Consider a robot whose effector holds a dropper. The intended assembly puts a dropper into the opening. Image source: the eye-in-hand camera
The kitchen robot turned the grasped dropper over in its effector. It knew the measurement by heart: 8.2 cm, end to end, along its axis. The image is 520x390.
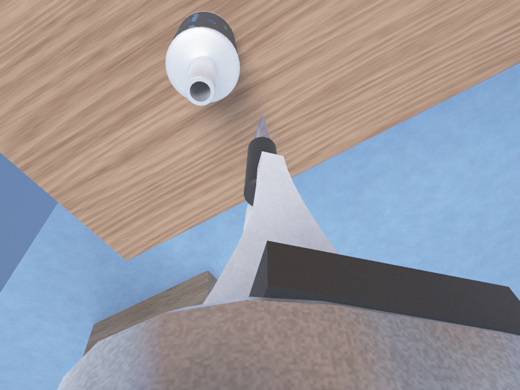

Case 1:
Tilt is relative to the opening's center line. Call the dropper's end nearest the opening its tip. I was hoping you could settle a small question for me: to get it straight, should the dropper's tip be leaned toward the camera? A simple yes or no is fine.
Yes
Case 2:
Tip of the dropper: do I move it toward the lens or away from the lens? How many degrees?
Toward the lens, 3°
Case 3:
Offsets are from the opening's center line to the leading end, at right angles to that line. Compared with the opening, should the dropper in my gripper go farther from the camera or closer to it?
It should go closer to the camera.
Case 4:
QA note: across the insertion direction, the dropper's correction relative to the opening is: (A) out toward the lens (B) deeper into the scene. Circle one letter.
A
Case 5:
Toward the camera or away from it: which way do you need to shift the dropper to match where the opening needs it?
Toward
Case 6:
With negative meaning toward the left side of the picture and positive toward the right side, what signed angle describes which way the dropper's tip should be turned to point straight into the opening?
-6°
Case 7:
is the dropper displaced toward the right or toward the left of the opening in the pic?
toward the right
